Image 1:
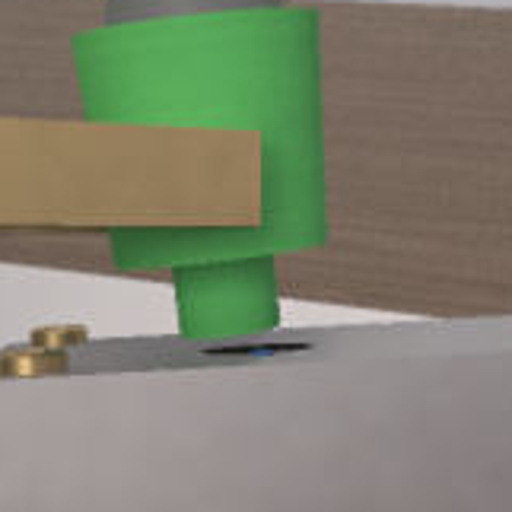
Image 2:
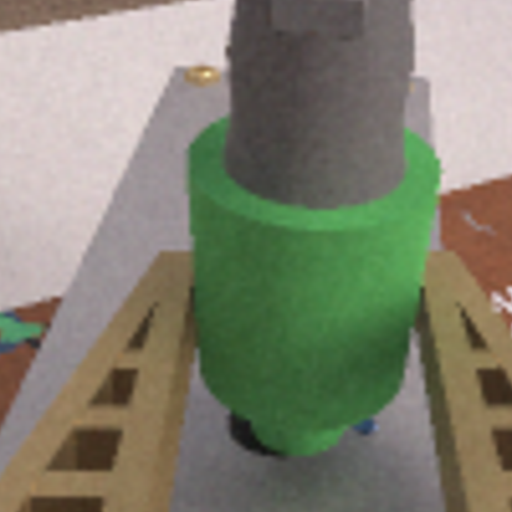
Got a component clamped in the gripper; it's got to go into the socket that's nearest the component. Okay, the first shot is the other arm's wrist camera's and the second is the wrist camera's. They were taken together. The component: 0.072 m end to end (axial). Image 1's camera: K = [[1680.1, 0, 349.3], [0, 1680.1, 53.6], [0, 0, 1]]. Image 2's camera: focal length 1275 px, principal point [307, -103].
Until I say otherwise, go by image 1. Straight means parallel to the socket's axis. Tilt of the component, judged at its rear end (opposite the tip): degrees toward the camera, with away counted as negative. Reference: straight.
2°

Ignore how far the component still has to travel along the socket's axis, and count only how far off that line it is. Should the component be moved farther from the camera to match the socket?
Yes

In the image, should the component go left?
No

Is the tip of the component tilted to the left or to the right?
The tip is tilted to the right.

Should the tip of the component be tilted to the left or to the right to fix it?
The tip should be tilted to the left.
